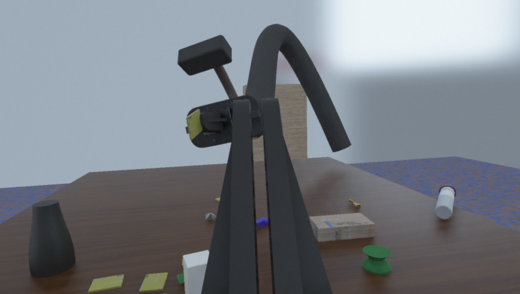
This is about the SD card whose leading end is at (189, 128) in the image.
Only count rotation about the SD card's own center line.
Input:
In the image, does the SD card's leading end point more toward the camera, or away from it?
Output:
toward
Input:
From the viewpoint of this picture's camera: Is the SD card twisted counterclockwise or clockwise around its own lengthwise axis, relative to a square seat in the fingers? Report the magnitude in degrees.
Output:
clockwise, 12°
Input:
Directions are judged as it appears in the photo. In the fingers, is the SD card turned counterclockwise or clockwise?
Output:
clockwise
